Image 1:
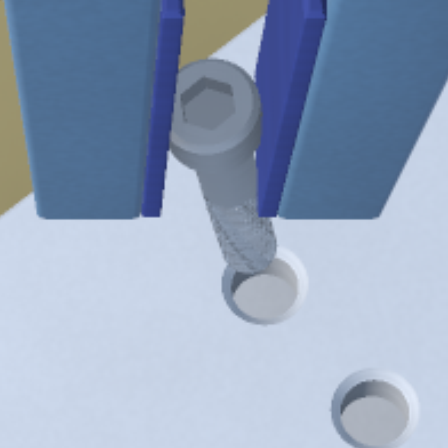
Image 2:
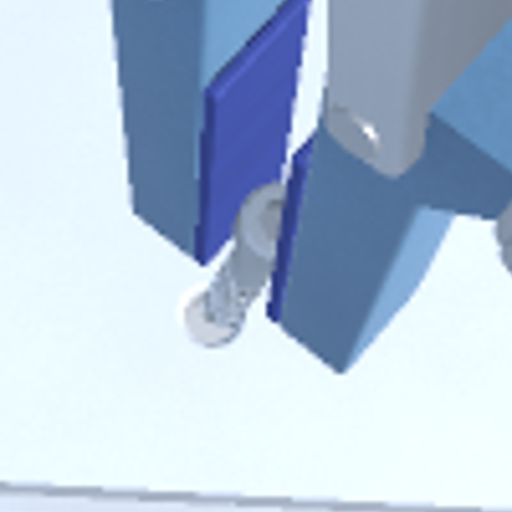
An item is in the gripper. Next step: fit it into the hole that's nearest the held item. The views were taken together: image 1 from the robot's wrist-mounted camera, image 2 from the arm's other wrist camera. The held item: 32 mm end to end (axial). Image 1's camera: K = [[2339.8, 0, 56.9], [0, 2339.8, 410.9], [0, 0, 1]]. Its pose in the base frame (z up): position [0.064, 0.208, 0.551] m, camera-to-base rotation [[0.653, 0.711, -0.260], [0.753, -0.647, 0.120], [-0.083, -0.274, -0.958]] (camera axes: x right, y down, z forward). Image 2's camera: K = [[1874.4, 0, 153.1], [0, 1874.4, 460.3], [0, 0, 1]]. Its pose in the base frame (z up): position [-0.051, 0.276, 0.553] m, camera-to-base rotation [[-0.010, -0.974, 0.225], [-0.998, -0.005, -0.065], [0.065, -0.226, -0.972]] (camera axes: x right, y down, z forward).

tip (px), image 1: (249, 248)
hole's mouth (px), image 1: (264, 284)
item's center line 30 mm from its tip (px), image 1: (211, 115)
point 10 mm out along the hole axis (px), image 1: (265, 246)
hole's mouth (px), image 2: (211, 314)
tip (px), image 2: (222, 306)
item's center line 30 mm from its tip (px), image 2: (276, 227)
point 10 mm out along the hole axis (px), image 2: (219, 286)
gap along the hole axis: 7.5 mm
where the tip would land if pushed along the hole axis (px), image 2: (215, 326)
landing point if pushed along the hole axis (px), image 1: (250, 276)
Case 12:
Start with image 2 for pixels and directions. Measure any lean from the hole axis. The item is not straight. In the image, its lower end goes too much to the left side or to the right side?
left
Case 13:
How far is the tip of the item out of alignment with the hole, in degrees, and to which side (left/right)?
5 degrees, left
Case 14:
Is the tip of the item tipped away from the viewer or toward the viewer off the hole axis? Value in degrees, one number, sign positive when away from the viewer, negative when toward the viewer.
2
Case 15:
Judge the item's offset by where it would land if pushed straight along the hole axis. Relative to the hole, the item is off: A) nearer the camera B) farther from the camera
A
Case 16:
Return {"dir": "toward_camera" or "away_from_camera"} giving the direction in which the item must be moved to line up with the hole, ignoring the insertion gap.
{"dir": "away_from_camera"}
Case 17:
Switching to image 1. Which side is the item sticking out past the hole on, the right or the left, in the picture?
left
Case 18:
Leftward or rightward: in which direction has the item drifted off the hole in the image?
Leftward
